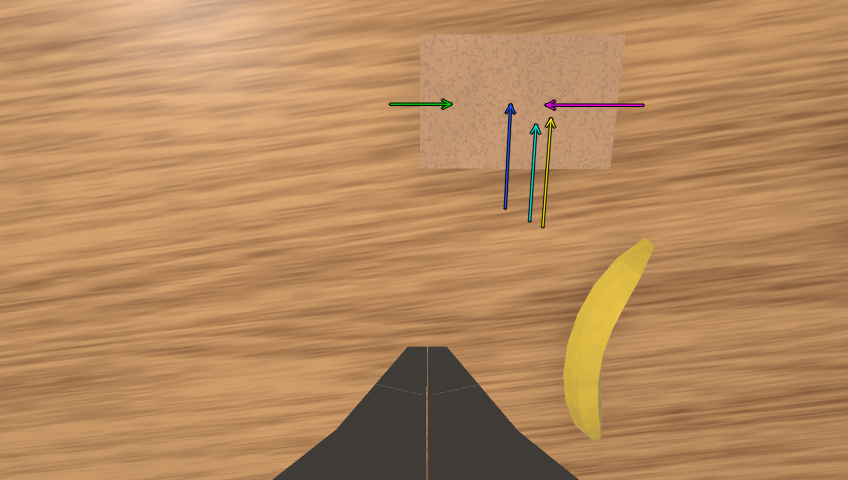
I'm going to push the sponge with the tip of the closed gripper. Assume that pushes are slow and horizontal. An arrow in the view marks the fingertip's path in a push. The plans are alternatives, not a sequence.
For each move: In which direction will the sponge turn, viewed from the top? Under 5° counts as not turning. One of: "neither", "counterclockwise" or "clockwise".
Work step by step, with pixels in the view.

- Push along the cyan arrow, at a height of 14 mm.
Center of mass: [513, 104]
Path: [529, 221] to [536, 125]
Looking along the push, its line passes 14 mm right of the center of mass.
Pushing on the right turns it counterclockwise.
Answer: counterclockwise

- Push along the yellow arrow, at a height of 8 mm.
Center of mass: [513, 104]
Path: [542, 226] to [551, 118]
Looking along the push, its line passes 24 mm right of the center of mass.
Pushing on the right turns it counterclockwise.
Answer: counterclockwise
